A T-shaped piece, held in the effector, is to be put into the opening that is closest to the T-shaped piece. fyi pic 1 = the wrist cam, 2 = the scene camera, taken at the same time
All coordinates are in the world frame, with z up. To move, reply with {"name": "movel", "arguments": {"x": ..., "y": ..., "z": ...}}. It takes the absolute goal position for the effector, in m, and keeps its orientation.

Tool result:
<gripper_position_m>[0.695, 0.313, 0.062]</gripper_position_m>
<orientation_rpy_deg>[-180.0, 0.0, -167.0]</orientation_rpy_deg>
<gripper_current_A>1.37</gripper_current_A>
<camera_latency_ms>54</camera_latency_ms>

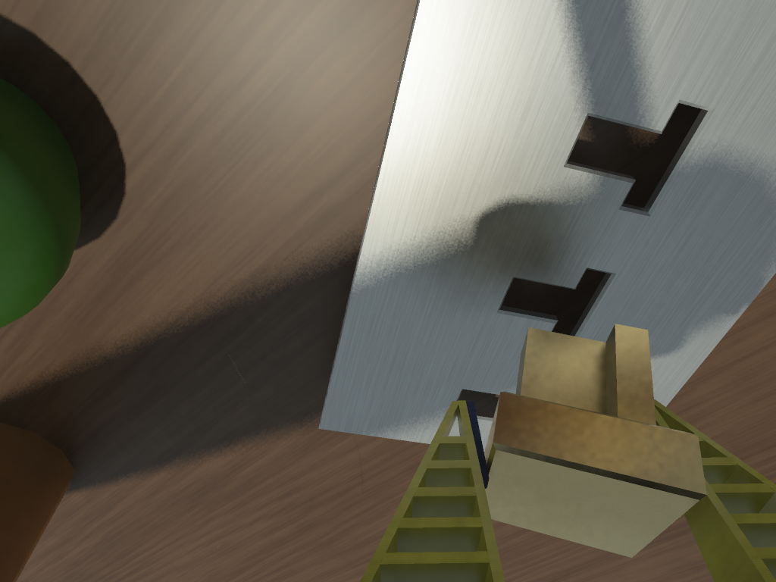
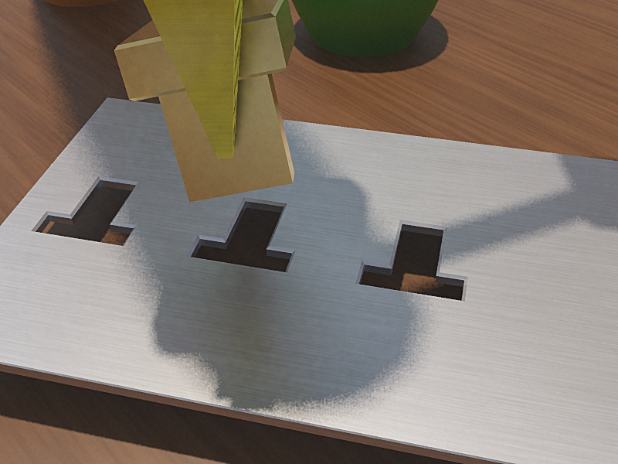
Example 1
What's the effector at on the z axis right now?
0.062 m
